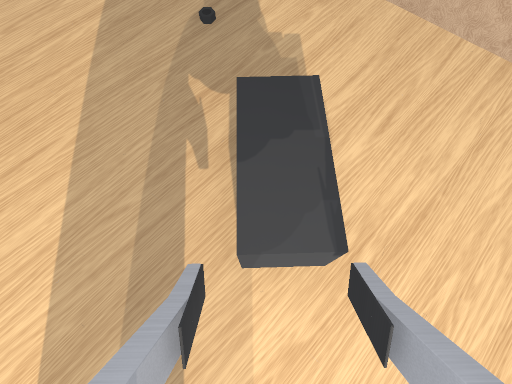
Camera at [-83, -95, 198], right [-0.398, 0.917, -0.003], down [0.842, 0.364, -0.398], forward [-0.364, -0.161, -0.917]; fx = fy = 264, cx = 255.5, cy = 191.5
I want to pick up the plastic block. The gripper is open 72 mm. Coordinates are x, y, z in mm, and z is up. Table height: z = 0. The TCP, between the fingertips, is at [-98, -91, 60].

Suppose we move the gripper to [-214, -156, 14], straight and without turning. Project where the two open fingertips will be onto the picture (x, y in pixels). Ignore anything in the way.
[210, 123] and [294, 122]

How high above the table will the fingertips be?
14 mm

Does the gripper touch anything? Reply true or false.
true

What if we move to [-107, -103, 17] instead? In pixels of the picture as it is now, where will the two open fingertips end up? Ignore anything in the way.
[206, 266] and [314, 265]

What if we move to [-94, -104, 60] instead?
[177, 277] and [321, 276]
